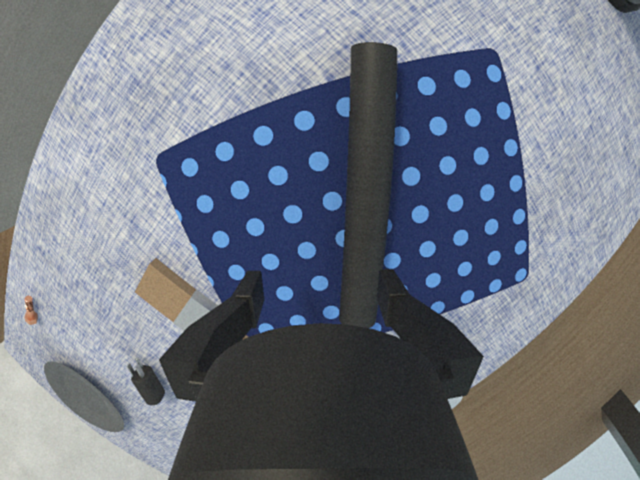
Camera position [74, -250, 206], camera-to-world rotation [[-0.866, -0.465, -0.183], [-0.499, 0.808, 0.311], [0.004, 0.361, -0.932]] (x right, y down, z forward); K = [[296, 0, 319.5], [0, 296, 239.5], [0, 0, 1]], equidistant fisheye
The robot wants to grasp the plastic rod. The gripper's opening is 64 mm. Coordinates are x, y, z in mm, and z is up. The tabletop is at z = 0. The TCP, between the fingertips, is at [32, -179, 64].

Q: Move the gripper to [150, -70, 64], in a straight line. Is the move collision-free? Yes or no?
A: Yes
